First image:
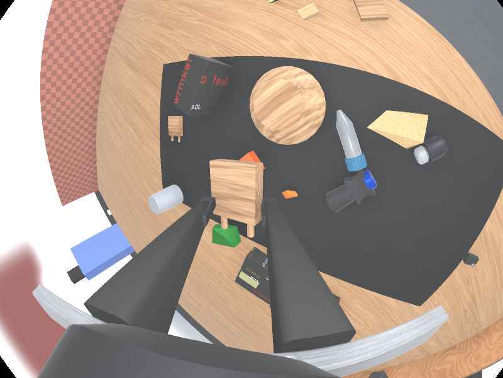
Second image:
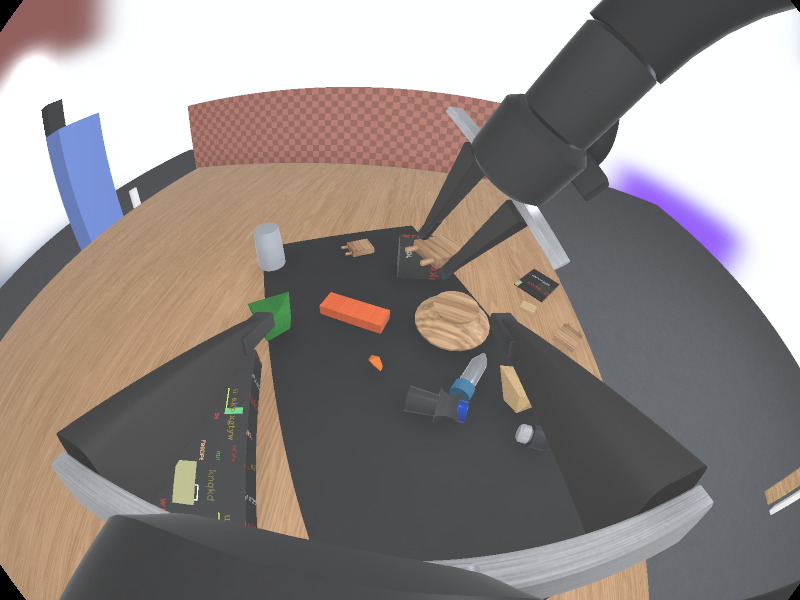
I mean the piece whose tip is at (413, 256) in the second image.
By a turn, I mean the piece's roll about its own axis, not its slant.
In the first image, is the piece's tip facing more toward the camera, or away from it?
Away
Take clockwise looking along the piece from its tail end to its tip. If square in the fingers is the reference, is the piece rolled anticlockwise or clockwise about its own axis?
Clockwise
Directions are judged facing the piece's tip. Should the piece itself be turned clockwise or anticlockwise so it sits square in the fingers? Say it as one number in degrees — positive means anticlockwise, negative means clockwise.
-29
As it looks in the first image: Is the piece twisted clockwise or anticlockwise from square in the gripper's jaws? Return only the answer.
Clockwise
